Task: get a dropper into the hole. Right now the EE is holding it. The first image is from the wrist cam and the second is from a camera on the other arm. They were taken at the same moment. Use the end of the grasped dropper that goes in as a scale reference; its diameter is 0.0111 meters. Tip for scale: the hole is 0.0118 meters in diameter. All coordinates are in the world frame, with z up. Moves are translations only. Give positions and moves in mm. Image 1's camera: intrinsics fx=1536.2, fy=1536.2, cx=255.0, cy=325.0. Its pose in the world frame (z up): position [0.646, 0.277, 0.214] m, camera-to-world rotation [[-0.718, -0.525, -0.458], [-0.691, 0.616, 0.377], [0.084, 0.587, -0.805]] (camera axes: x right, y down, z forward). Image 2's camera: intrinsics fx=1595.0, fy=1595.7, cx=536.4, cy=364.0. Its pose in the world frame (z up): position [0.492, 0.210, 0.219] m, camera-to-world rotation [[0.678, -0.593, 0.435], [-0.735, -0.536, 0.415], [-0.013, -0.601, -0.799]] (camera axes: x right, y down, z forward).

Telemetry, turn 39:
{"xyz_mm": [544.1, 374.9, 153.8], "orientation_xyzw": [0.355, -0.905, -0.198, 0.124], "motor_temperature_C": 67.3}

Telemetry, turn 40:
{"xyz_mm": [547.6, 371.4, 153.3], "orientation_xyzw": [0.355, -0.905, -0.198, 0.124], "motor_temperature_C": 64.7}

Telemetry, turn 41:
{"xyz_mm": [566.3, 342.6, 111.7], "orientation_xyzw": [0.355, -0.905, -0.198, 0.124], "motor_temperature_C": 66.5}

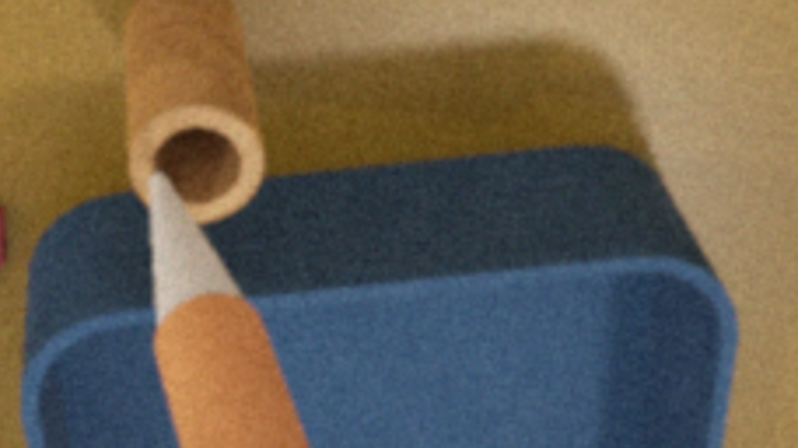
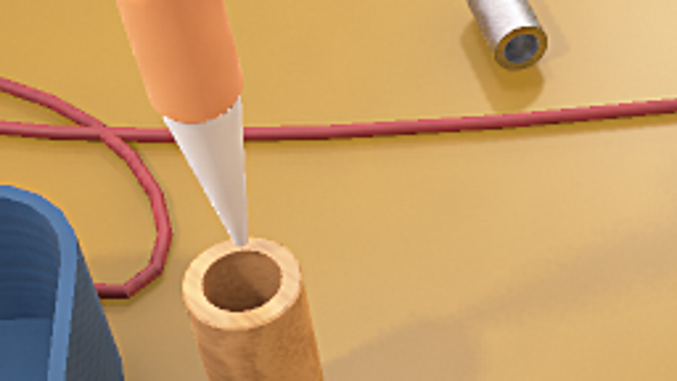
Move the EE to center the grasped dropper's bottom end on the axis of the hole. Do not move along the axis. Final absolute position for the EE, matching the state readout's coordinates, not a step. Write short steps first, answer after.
Now at [566.3, 342.6, 111.7]
Move by [-3.7, -3.7, 0.0]
x: 566.3 - 3.7 = 562.6
y: 342.6 - 3.7 = 338.9
z: 111.7 + 0.0 = 111.7
Answer: [562.6, 338.9, 111.7]
